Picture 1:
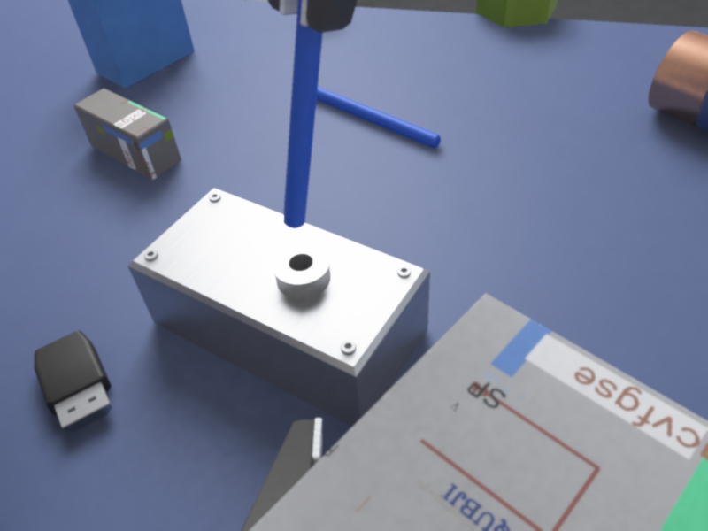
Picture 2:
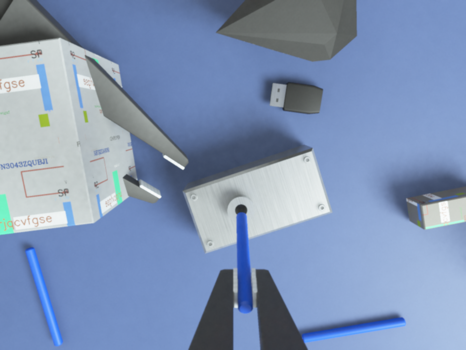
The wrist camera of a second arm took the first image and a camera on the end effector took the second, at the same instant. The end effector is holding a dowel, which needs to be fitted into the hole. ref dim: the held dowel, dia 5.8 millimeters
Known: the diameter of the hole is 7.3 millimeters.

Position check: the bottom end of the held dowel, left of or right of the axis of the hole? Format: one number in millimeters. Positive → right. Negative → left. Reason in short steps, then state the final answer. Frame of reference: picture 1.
Tip at (293, 224), hole at (300, 262)
Gap along the axis ≈ 14.6 mm
Pushed straight in, it lands at (300, 262)
Its miss has a component of 0.3 px left
Scale that way ≈ 3.59 px/mm
Offset = 0.3 / 3.59 = 0.1 mm
Final answer: -0.1
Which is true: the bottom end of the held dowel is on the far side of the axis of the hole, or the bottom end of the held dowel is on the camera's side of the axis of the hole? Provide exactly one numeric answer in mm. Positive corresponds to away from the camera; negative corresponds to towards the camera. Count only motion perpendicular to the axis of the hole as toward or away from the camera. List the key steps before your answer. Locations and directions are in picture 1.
Picture 1: tip at (293, 224), hole at (300, 262)
Picture 2: tip at (241, 216), hole at (241, 210)
Let g be the gap along the axis, d the offset away from picture 1's camera, and s the offset to the right in picture 1
s ≈ -0.1 mm
In picture 1 it looks 10.1 mm out along the axis: 0.7 g + 0.71 d = 10.1
In picture 2 it looks 0.0 mm across the axis (right is positive): 0.83 d - 0.56 s = 0.0
Solving: g = 14.5 mm, d = -0.1 mm
Final answer: -0.1
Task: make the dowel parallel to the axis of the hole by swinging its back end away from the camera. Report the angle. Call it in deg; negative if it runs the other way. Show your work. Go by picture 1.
If it were straight, the dowel would be seen about 48° from end-on
It's seen about 56° from end-on
Its back end leans 56 - 48 = 8° away from the camera, so its tip points towards the camera
Final answer: -8
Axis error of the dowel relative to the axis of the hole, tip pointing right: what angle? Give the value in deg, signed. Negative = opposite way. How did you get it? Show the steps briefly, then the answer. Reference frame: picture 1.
Tip at (293, 224)
50 mm back along its center line: (309, 32)
If it were straight, that would be at (262, 46)
The difference has a component of 49.8 px right
At about 4.76 px/mm, that's 49.8 / 4.76 = 10.5 mm
Its back end leans asin(10.5 / 50) = 12° that way, so its tip points left
Final answer: -12
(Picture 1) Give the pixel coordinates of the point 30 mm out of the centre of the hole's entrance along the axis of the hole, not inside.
(286, 177)
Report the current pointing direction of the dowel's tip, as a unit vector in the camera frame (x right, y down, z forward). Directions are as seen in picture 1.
[-0.12, 0.79, 0.61]
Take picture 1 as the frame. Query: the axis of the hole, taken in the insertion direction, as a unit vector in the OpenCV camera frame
[0.07, 0.68, 0.73]
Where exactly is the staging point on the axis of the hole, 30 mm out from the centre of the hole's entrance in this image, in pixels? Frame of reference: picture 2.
(242, 224)
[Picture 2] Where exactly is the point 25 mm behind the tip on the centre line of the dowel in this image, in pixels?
(242, 241)
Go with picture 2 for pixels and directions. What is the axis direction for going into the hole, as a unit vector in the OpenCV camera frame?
[0.00, -0.15, 0.99]
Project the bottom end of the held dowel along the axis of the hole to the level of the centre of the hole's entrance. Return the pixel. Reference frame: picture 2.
(241, 210)
